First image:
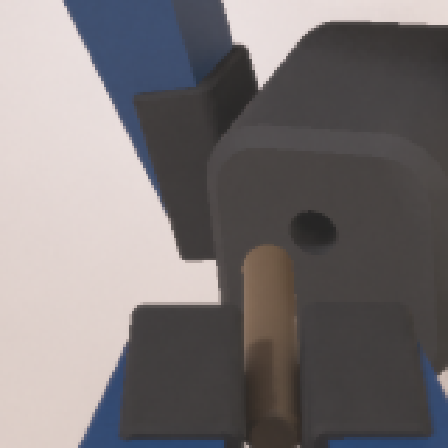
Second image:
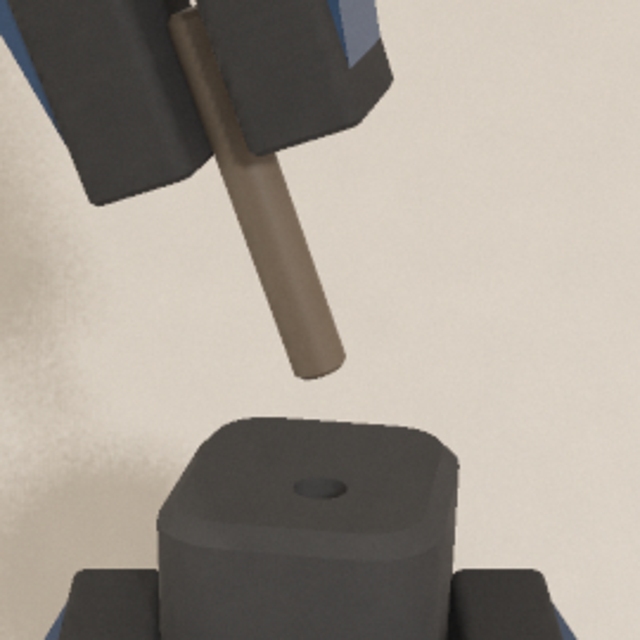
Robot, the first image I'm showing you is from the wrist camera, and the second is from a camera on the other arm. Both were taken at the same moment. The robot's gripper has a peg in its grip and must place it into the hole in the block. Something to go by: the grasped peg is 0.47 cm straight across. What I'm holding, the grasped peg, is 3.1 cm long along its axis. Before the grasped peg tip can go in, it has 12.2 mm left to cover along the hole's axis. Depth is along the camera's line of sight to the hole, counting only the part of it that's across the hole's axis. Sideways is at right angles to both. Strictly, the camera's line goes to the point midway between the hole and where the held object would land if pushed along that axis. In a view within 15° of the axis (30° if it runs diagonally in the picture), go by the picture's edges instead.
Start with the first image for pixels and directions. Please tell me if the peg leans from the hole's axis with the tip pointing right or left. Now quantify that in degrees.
left, 15°
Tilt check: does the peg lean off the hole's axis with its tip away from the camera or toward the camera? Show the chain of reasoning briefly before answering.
Tip at [267, 265]
30 mm back along its center line: [273, 433]
If it were straight, that would be at [149, 442]
The difference has a component of 61.0 px toward the camera
At about 9.39 px/mm, that's 61.0 / 9.39 = 6.5 mm
Its back end leans asin(6.5 / 30) = 13° that way, so its tip points away from the camera
Answer: away
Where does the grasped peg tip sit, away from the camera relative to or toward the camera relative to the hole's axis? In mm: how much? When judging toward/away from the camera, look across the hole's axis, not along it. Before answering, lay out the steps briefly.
The first image: tip at [267, 265], hole at [313, 232]
The second image: tip at [322, 370], hole at [320, 488]
Let g be the gap along the axis, d the offset away from the first image's camera, and s the offset to the right in the first image
s ≈ -2.0 mm
In the first image it looks 4.9 mm out along the axis: 0.56 g + 0.83 d + 0.01 s = 4.9
In the second image it looks 10.0 mm out along the axis: 0.92 g + 0.29 d + 0.26 s = 10.0
Solving: g = 12.2 mm, d = -2.3 mm
Answer: toward, 2.3 mm
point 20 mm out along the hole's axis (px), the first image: [247, 335]
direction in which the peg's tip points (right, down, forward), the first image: [-0.03, -0.49, 0.87]
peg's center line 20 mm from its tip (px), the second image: [240, 142]
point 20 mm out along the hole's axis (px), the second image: [323, 269]
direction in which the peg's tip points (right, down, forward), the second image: [0.34, 0.84, 0.42]
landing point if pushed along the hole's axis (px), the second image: [319, 501]
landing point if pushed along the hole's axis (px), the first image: [307, 206]
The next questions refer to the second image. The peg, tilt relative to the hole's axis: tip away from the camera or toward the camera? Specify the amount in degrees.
toward, 1°
